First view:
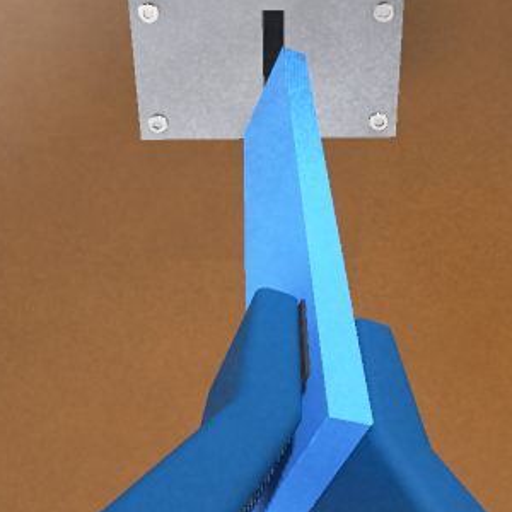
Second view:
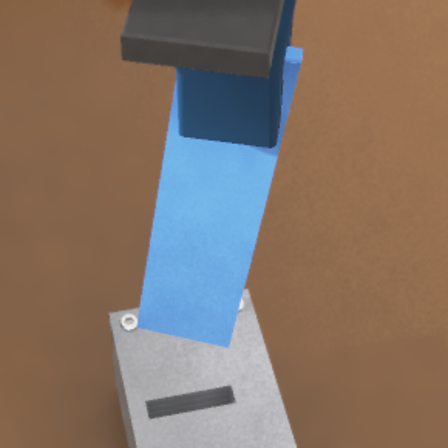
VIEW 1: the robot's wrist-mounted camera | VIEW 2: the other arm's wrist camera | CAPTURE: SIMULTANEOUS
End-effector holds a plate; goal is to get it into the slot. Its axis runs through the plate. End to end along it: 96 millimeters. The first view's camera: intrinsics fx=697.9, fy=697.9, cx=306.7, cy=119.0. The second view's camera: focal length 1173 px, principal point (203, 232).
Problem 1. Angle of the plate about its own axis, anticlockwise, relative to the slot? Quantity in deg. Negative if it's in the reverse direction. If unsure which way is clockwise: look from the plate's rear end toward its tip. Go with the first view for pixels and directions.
-22

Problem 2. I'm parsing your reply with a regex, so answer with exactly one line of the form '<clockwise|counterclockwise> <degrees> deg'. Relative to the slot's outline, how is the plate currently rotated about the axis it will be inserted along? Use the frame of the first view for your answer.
clockwise 22 deg

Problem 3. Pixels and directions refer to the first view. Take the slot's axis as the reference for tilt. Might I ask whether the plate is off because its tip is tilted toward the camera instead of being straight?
Yes

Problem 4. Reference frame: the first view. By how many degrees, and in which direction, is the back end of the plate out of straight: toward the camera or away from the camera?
9°, away from the camera

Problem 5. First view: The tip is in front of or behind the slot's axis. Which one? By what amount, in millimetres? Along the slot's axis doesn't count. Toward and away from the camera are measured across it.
In front, 1.6 mm

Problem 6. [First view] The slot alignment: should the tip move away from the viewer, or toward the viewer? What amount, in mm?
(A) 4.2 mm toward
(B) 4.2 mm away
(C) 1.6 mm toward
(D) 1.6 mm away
D

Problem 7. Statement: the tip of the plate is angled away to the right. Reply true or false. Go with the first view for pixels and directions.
false

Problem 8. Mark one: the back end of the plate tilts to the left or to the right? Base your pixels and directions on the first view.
right
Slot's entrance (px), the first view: (273, 54)
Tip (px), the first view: (273, 95)
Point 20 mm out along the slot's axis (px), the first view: (273, 77)
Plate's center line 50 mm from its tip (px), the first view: (285, 234)
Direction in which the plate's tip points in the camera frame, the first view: [-0.08, -0.52, 0.85]
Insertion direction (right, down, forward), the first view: [-0.04, -0.39, 0.92]
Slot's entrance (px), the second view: (190, 402)
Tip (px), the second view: (184, 330)
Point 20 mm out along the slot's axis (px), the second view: (190, 364)
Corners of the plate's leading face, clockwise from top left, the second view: (140, 312), (231, 332), (228, 348), (136, 328)
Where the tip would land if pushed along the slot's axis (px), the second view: (185, 403)
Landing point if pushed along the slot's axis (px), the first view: (273, 49)

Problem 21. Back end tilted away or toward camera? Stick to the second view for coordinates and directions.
away
